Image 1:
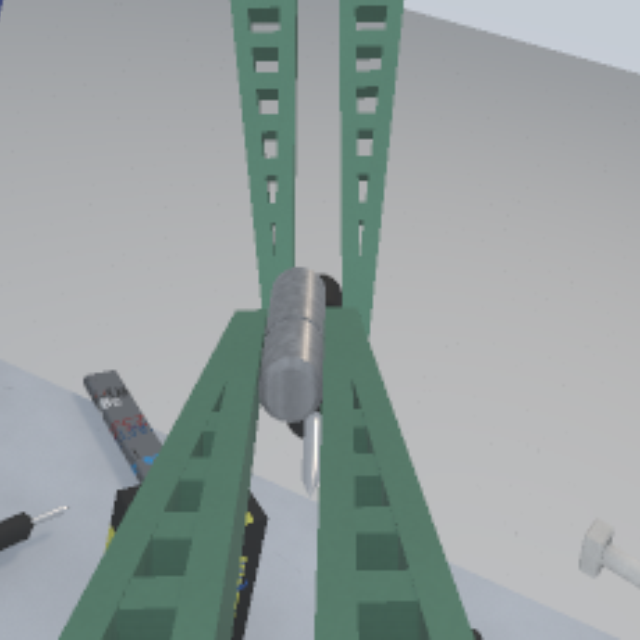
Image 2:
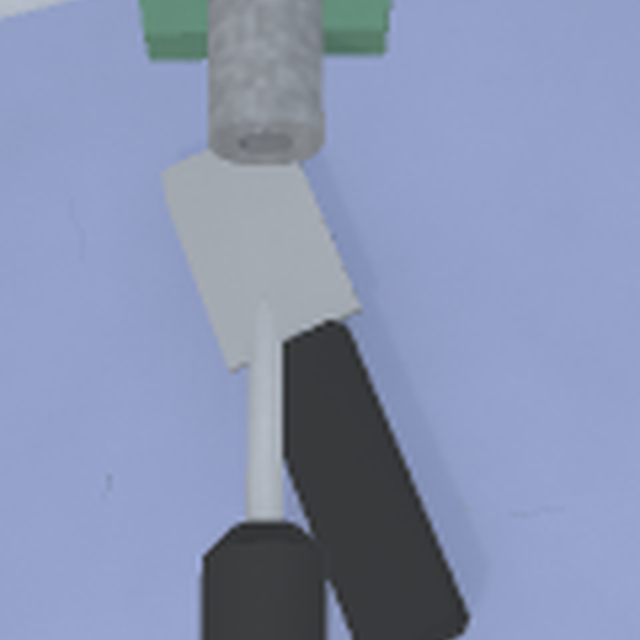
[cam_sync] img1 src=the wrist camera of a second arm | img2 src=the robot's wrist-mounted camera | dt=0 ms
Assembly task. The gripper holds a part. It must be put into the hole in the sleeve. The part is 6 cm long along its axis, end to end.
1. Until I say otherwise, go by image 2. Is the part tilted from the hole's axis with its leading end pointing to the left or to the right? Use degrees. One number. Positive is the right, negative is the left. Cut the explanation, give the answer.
0
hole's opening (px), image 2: (265, 143)
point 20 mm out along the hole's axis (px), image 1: (303, 234)
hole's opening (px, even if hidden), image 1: (298, 294)
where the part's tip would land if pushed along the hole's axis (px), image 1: (310, 497)
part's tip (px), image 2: (265, 295)
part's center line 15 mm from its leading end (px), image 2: (264, 491)

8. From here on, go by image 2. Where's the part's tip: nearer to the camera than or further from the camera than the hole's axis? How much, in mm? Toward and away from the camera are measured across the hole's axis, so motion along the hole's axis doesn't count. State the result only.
28.3 mm further
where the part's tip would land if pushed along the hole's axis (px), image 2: (265, 291)
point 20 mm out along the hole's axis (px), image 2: (265, 449)
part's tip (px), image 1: (310, 495)
